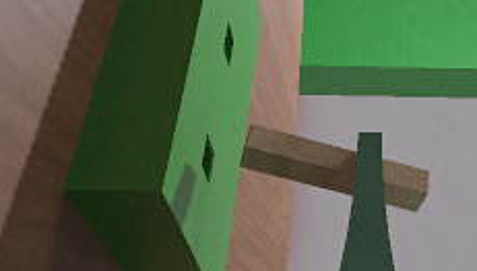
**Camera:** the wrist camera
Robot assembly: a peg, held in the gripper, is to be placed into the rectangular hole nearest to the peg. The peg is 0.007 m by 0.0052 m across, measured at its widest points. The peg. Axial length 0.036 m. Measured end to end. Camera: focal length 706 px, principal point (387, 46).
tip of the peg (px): (244, 145)
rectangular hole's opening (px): (208, 159)
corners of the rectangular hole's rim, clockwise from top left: (207, 135), (214, 155), (209, 183), (202, 164)
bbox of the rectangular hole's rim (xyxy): [202, 135, 214, 183]
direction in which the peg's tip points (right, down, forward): [-0.95, -0.27, -0.13]
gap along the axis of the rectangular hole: 7.4 mm
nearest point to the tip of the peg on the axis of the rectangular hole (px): (246, 160)
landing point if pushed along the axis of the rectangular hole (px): (205, 144)

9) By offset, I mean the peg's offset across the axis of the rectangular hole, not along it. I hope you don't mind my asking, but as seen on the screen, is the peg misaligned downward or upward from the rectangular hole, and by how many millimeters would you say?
Upward, 2.9 mm

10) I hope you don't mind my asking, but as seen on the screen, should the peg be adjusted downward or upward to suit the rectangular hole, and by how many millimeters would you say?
Downward, 2.9 mm

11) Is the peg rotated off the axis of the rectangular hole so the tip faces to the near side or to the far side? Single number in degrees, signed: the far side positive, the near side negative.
-9

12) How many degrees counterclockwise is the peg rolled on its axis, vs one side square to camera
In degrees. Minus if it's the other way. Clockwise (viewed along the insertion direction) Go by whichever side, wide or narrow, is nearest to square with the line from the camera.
-36
